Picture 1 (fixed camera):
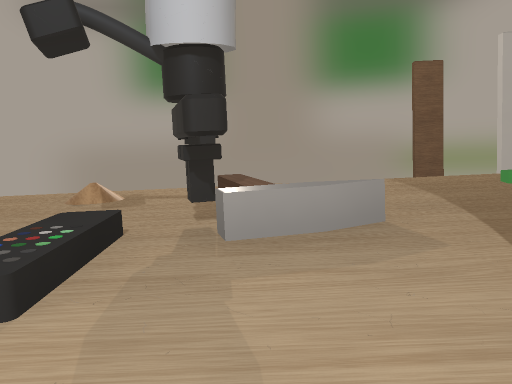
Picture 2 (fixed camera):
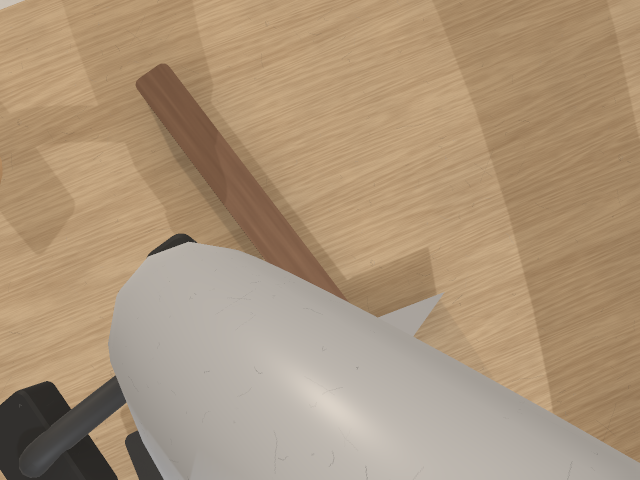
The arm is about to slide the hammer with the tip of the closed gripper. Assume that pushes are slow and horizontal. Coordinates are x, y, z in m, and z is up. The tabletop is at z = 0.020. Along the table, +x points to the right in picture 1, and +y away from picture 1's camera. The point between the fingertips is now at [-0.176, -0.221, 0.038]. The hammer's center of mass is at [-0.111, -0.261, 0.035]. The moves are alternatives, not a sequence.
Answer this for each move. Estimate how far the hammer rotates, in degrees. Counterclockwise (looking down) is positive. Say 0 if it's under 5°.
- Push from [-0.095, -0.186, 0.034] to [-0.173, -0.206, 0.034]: 47
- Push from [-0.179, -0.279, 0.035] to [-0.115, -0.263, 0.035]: 0
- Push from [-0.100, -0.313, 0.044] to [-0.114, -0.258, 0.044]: 0
